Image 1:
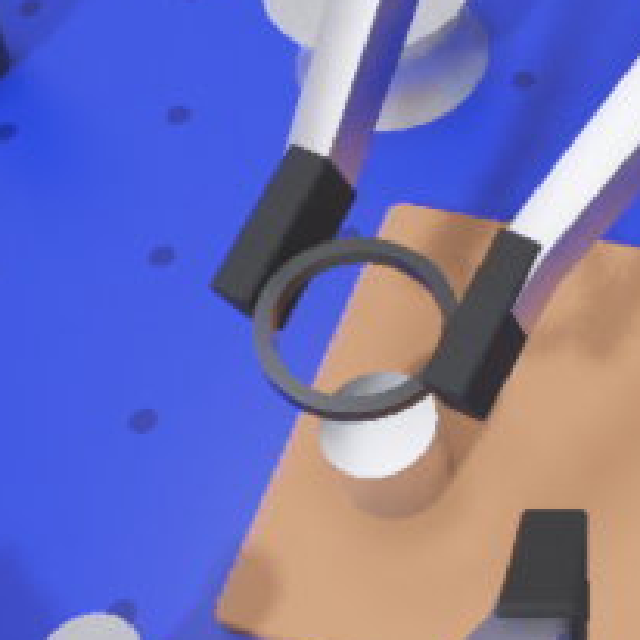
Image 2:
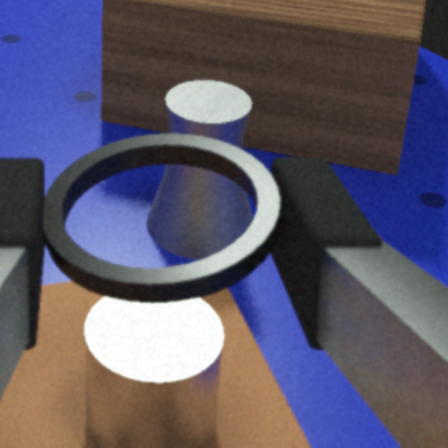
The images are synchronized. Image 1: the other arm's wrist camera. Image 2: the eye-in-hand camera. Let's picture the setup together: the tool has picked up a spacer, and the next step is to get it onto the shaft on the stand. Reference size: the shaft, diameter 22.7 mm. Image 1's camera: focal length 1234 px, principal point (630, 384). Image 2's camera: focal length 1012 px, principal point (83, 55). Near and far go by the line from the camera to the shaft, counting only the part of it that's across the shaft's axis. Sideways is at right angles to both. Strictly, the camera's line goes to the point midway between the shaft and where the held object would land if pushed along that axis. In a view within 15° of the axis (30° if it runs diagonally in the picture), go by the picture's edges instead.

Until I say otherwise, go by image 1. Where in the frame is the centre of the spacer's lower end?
(359, 333)
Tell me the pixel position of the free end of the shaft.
(376, 422)
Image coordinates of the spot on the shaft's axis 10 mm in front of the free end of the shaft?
(365, 397)
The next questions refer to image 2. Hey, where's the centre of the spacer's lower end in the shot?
(160, 222)
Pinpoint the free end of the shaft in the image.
(153, 330)
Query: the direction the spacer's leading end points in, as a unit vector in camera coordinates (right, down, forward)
[0.12, 0.86, 0.49]
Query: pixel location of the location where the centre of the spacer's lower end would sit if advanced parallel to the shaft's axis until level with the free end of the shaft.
(155, 350)
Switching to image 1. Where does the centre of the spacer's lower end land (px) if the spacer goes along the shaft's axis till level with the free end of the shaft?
(389, 403)
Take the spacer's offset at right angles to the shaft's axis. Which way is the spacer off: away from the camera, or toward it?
away
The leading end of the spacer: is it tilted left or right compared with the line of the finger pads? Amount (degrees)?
Can't tell exactly from this view: probably between 13° left and 22° right. A closer look or another angle would help.
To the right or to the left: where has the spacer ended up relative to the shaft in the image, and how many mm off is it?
To the right, 3.7 mm
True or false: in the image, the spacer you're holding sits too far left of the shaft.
False
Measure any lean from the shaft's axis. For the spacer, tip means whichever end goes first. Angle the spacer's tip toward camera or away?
toward
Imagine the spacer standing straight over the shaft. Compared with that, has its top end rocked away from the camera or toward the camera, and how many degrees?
Toward the camera, 4 degrees.
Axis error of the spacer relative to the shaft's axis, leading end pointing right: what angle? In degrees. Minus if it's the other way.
-6
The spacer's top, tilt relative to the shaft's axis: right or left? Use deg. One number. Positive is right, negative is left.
6
